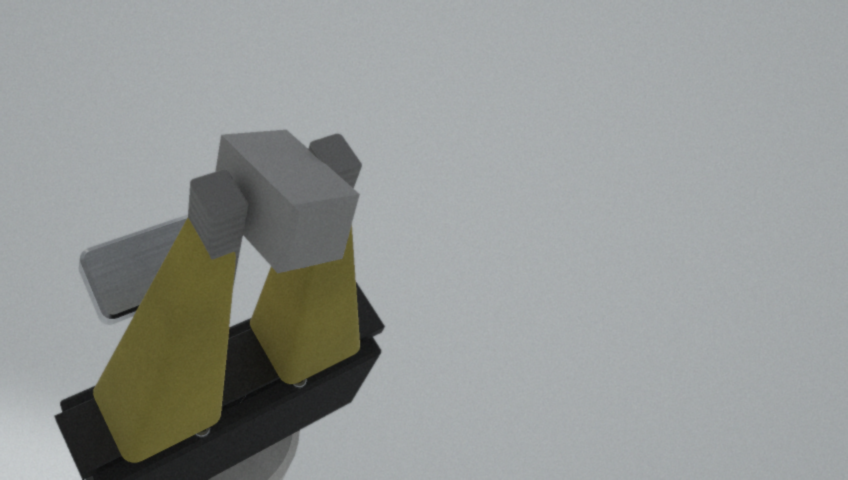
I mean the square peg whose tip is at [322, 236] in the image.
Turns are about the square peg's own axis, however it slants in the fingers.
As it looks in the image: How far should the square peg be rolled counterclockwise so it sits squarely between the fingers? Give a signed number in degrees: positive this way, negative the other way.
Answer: +13.8
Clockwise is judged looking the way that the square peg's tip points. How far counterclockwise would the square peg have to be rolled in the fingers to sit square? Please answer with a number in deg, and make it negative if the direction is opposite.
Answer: -13.8
